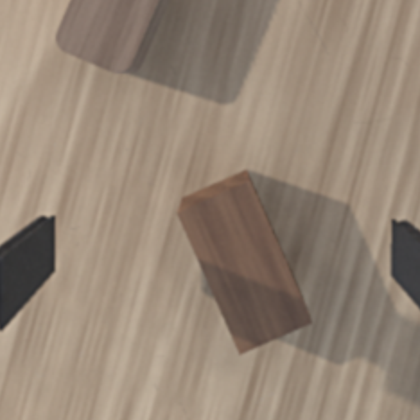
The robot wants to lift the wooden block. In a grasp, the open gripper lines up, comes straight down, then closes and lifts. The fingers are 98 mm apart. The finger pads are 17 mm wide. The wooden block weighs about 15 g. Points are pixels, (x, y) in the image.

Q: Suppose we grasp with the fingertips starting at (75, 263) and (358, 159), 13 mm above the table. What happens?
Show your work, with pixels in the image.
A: Way in: clear.
The fingers overlap it by 8 mm from their tips.
Width at the pads: 25 mm
Once gripped, the pads press on it head-on.
Weight: about 15 g
Center of mass: (243, 256), 19 mm horizontally from the middle of where it's gripped
The pads can hold that.
Answer: It's held firmly, and lifts cleanly.
